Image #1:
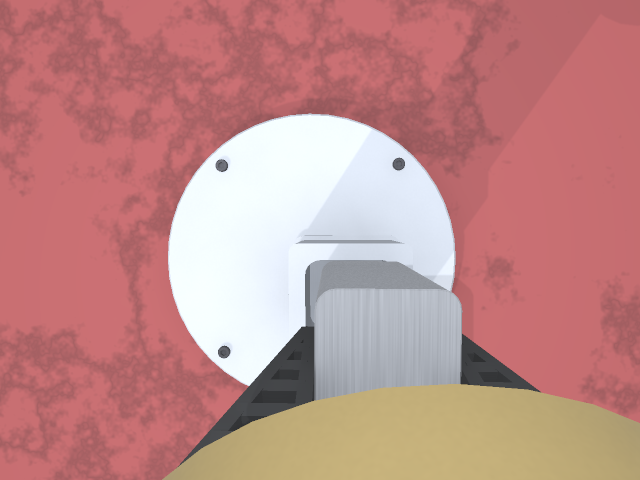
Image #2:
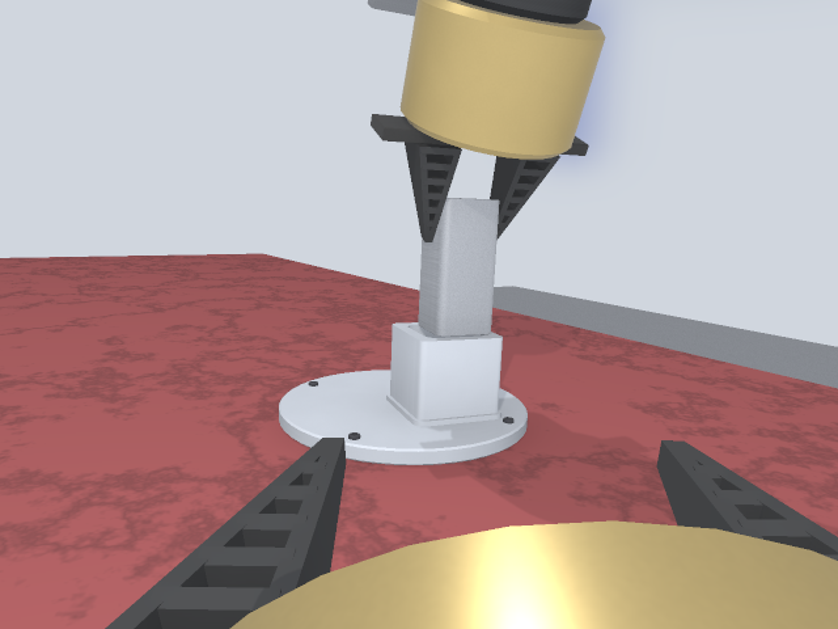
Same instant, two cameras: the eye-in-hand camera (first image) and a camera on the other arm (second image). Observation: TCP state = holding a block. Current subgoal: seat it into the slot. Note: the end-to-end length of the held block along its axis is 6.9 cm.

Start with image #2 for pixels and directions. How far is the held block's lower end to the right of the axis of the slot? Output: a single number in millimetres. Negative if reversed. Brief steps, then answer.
Tip at (453, 329), slot at (445, 330)
Gap along the axis ≈ 0.3 mm
Pushed straight in, it lands at (453, 329)
Its miss has a component of 7.9 px right
Scale that way ≈ 1.86 px/mm
Offset = 7.9 / 1.86 = 4.2 mm
=> +4.2
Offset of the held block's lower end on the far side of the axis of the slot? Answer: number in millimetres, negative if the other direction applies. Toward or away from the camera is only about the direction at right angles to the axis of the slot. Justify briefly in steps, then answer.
Tip at (453, 329), slot at (445, 330)
Gap along the axis ≈ 0.3 mm
Pushed straight in, it lands at (453, 329)
Its miss has a component of 1.0 px to the far side
Scale that way ≈ 0.37 px/mm
Offset = 1.0 / 0.37 = 2.7 mm
=> +2.7
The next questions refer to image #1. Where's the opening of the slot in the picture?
(350, 305)
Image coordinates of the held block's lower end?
(364, 303)
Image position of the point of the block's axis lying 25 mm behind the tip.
(369, 318)
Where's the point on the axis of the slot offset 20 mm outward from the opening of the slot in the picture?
(353, 316)
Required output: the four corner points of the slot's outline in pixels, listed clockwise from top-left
(304, 260), (396, 259), (396, 350), (305, 350)
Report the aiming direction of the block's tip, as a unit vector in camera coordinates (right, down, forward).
[0.02, -0.04, 1.00]
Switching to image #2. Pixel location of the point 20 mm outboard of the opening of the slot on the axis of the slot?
(447, 293)
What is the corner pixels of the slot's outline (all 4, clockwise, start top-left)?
(405, 325), (460, 323), (488, 335), (428, 338)
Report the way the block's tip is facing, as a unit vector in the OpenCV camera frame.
[-0.04, 0.98, 0.18]
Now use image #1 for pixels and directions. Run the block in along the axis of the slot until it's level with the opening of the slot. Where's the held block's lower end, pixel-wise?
(363, 303)
